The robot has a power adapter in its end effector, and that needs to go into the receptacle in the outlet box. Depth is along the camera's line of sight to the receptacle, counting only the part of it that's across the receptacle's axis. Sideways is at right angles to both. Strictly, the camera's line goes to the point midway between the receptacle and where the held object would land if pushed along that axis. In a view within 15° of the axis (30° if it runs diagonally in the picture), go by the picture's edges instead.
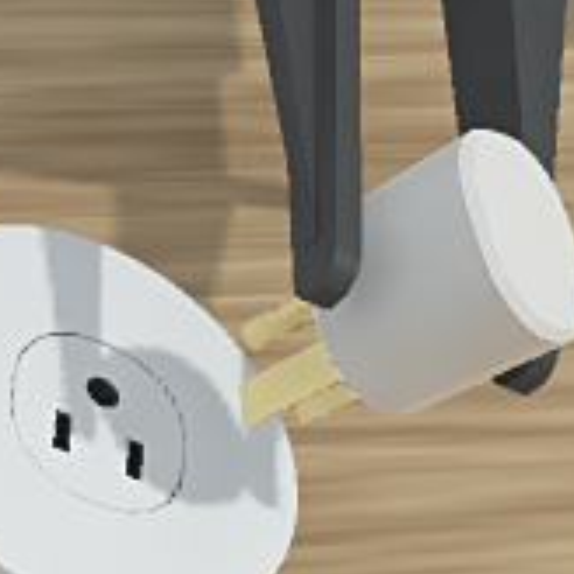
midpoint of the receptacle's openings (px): (101, 420)
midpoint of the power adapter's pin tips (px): (262, 373)
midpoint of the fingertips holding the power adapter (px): (430, 341)
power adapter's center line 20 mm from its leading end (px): (368, 317)
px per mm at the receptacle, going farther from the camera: 4.4

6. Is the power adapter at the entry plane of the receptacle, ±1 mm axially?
no
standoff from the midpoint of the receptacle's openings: 20 mm
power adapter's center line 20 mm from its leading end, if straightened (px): (343, 288)
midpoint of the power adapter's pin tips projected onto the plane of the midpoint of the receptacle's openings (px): (193, 446)

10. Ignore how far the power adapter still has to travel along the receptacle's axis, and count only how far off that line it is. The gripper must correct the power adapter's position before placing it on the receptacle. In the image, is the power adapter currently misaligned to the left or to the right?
To the right

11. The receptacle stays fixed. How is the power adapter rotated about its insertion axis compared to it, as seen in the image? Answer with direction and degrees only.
counterclockwise 30 degrees

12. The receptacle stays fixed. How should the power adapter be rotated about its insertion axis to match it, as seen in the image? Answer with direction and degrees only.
clockwise 30 degrees

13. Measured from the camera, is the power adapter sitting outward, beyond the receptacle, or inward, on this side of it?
Outward

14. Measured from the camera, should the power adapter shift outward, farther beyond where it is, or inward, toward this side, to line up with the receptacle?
Inward
